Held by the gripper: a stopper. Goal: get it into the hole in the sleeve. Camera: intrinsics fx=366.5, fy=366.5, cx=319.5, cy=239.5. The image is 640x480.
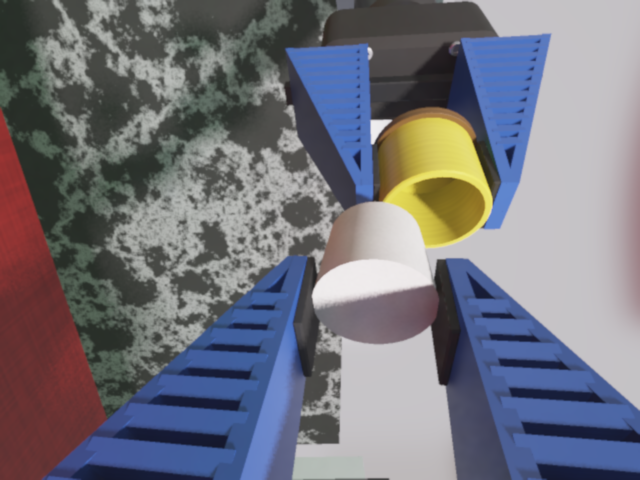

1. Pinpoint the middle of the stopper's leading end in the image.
(374, 239)
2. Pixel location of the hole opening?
(434, 214)
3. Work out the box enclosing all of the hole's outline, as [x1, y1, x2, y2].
[385, 177, 485, 245]
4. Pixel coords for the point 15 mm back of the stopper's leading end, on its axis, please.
(374, 279)
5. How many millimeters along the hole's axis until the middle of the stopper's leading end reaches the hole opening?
8.2 mm
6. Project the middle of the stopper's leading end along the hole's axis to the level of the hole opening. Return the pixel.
(373, 217)
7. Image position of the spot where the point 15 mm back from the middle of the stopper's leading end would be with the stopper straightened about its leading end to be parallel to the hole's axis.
(376, 286)
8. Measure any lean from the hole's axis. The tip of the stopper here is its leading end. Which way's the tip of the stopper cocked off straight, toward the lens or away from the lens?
Away
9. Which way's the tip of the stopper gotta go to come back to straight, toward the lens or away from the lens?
Toward
